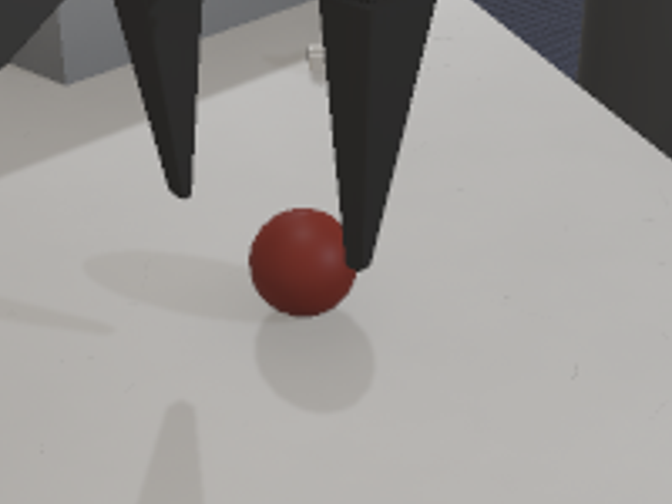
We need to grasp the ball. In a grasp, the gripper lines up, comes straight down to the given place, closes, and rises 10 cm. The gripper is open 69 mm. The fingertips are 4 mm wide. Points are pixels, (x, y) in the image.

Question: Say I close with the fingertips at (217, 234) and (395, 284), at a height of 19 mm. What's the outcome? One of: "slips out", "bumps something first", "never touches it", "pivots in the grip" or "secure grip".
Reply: secure grip
